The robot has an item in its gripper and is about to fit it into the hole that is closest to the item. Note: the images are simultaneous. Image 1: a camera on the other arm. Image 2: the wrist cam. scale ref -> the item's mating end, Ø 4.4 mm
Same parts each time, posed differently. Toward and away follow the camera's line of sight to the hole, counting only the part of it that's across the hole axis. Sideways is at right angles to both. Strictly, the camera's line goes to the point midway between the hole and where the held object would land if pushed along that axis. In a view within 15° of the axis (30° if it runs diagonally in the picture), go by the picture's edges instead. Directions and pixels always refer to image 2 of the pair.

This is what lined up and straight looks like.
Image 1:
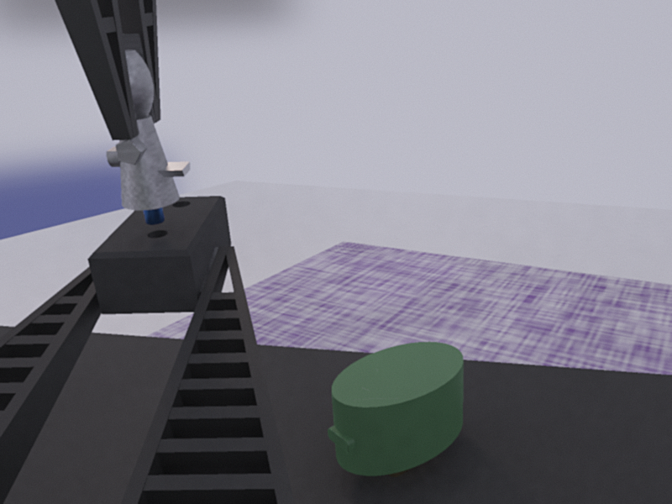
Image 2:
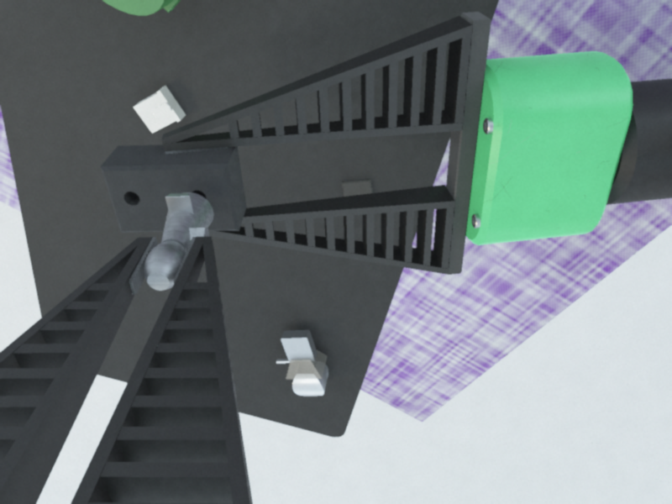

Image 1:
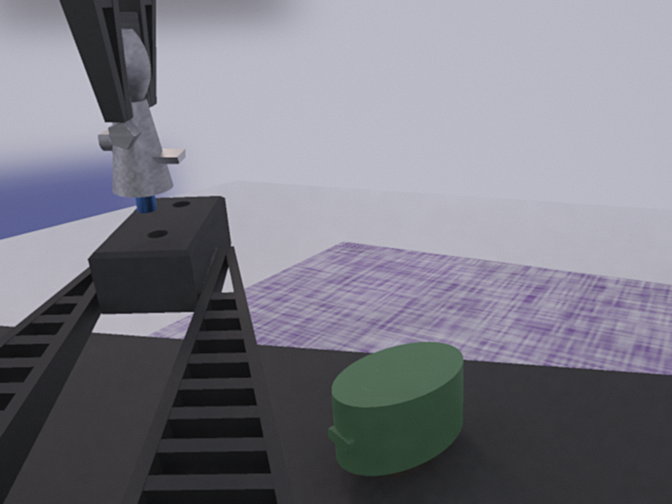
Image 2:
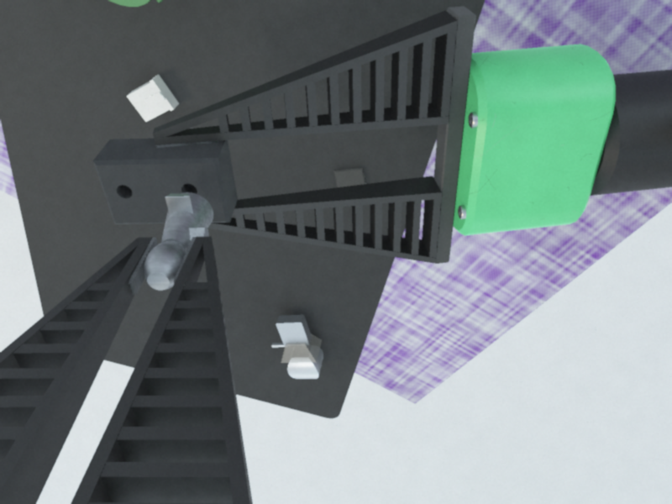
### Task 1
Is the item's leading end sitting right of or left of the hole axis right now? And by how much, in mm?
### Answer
right, 3.2 mm

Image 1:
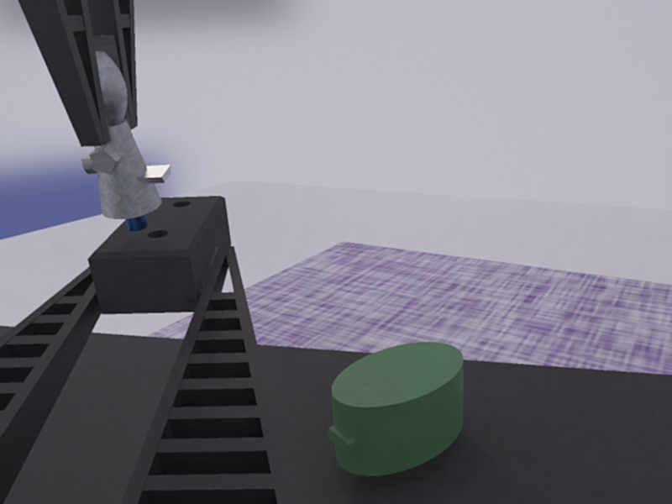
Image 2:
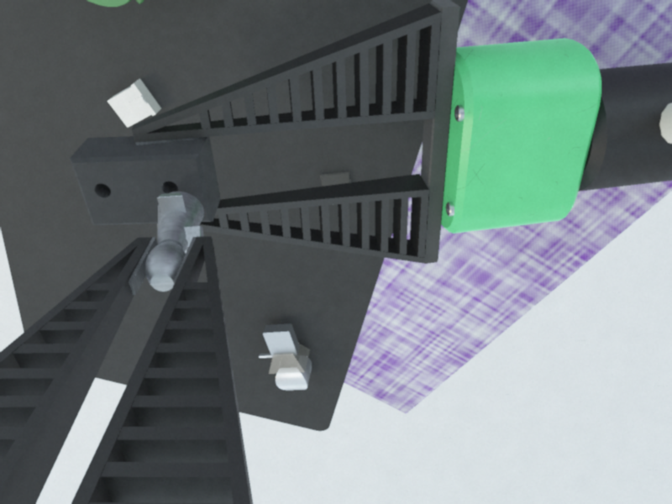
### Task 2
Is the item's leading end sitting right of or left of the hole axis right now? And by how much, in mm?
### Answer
right, 5.2 mm
